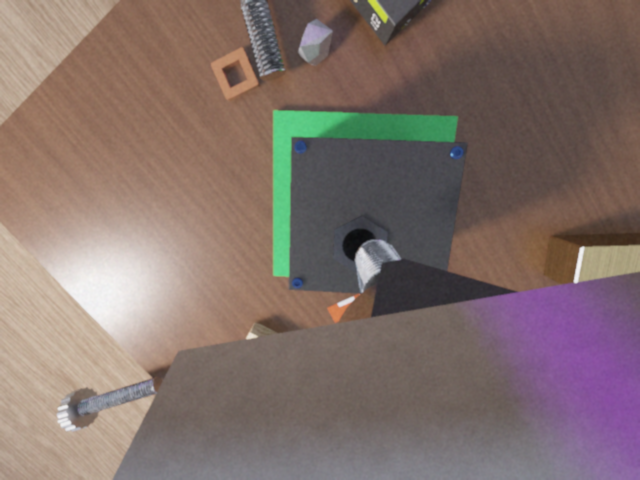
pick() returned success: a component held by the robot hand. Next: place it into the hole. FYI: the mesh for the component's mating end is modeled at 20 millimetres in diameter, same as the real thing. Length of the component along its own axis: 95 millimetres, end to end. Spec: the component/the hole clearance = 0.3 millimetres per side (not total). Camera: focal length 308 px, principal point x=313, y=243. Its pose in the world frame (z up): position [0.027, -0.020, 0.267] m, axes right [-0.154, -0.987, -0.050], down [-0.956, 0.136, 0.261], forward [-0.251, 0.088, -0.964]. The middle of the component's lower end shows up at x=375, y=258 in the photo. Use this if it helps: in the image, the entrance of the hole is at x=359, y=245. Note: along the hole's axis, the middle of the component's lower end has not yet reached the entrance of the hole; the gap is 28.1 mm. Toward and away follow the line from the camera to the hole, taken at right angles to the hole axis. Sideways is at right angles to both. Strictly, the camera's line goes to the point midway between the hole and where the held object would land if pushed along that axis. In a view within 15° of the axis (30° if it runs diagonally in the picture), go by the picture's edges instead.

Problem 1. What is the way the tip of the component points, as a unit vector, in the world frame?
[-0.03, -0.03, -1.00]
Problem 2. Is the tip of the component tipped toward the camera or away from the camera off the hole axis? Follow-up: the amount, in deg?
1.9° away
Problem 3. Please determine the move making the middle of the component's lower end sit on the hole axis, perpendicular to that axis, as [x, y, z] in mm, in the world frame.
[-0.6, 5.1, 0.0]
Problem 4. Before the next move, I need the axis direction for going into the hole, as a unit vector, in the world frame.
[0.00, 0.00, -1.00]
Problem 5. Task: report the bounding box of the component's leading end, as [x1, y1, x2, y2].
[357, 240, 394, 275]
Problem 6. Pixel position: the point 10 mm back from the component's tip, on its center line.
x=378, y=264
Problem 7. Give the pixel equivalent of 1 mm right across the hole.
1.7
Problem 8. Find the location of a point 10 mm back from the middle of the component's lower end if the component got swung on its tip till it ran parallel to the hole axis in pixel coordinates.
x=378, y=265
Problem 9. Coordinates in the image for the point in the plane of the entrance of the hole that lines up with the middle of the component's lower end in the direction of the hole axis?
x=368, y=243
